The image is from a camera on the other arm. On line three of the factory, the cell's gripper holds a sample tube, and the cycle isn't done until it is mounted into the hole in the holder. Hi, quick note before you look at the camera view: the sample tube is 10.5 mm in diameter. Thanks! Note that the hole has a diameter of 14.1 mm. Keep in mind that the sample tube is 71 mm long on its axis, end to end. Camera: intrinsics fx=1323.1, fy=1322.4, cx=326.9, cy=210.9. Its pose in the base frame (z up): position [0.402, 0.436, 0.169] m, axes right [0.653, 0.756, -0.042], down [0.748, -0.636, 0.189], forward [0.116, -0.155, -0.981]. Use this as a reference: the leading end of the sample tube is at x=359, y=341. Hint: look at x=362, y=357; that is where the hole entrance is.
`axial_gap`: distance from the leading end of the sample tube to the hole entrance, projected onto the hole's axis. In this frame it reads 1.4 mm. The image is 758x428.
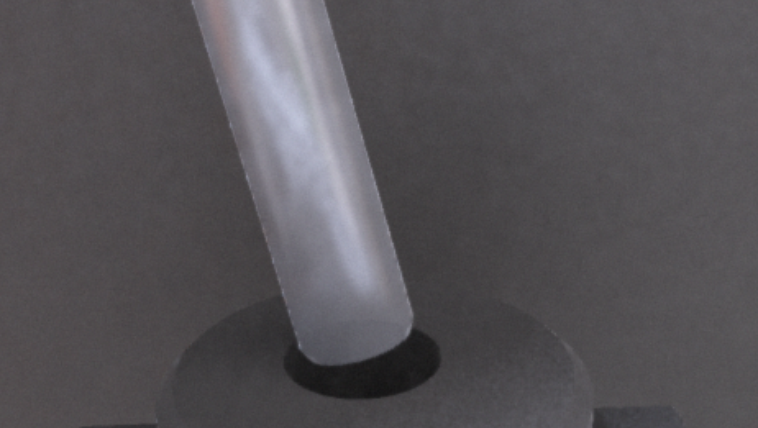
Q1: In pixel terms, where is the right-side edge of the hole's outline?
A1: x=441, y=354
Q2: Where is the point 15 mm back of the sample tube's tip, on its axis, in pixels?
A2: x=312, y=183
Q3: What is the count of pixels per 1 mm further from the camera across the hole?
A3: 5.6
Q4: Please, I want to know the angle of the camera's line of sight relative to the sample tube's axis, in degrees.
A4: 69.7°
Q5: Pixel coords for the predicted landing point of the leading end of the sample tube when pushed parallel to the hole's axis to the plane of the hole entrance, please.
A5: x=359, y=355
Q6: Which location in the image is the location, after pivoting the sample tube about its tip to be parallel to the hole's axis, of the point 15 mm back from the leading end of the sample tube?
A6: x=352, y=185
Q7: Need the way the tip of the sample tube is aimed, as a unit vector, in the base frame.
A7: [0.90, -0.42, -0.08]
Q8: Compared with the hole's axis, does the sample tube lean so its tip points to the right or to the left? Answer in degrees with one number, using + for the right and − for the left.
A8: 13.3
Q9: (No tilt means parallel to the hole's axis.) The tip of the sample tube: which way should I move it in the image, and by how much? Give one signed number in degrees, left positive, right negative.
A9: 13.3°
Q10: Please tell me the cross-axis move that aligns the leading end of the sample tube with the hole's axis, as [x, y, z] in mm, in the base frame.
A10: [0.2, 0.1, 0.4]
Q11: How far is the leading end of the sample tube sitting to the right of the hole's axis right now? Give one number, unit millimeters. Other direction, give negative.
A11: 0
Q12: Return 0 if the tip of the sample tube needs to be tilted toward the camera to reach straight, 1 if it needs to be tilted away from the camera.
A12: 1
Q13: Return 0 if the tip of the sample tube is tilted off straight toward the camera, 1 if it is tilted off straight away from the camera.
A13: 0
